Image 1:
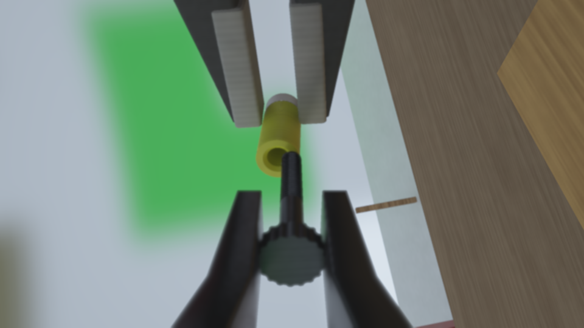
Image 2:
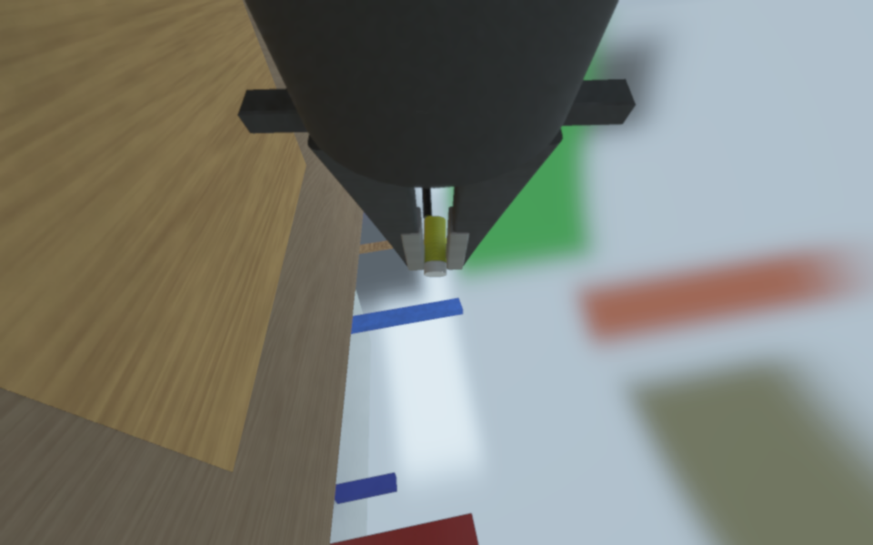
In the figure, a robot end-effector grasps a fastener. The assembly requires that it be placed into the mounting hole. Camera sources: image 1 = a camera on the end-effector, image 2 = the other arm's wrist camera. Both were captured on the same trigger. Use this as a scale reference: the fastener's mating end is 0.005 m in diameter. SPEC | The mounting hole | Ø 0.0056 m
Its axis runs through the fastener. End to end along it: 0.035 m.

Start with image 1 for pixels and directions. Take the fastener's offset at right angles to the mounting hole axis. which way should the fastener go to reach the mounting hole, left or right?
left
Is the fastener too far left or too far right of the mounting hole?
right
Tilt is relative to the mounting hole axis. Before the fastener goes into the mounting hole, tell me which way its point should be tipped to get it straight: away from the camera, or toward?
Toward
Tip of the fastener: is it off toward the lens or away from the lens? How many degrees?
Away from the lens, 2.0°
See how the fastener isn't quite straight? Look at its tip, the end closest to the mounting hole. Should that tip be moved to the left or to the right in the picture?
Right
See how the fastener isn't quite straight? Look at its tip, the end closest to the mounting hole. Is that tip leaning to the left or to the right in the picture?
Left
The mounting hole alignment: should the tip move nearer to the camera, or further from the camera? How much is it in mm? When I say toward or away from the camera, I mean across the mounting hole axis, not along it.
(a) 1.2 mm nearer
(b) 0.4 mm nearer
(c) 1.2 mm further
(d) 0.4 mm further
c
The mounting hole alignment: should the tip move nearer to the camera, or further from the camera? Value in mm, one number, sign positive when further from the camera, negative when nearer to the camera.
1.2
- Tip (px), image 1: [291, 159]
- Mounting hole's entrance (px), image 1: [277, 159]
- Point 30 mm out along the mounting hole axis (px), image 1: [268, 245]
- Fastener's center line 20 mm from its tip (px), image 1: [291, 209]
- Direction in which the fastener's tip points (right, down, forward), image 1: [0.00, -0.52, 0.85]
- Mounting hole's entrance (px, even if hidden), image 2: [434, 220]
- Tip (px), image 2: [427, 217]
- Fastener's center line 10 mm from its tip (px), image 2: [426, 199]
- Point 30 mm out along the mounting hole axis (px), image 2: [434, 167]
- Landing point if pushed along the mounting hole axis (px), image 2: [427, 220]
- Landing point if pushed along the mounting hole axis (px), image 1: [291, 156]
